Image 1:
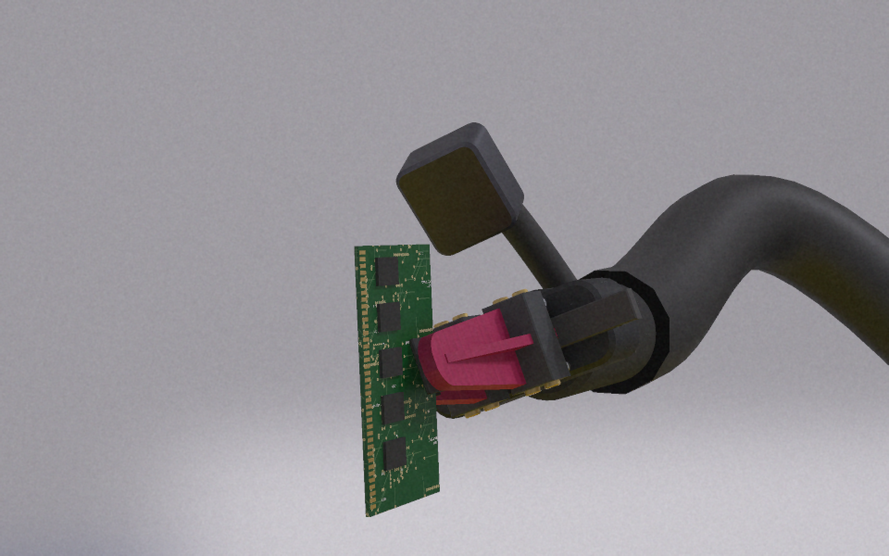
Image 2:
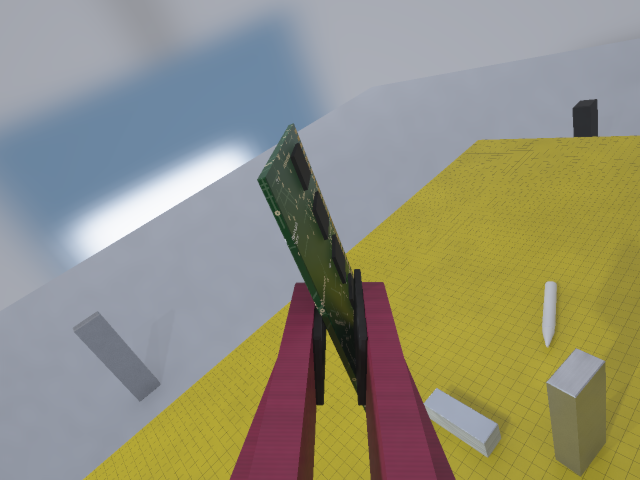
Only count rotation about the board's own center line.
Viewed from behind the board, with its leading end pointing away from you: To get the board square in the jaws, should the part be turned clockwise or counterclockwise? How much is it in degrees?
Clockwise, 19°
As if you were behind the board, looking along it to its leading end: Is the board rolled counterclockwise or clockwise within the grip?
Counterclockwise
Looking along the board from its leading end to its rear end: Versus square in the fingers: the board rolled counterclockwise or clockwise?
Clockwise
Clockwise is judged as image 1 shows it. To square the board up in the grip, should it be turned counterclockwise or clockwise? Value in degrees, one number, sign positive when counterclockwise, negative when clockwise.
19
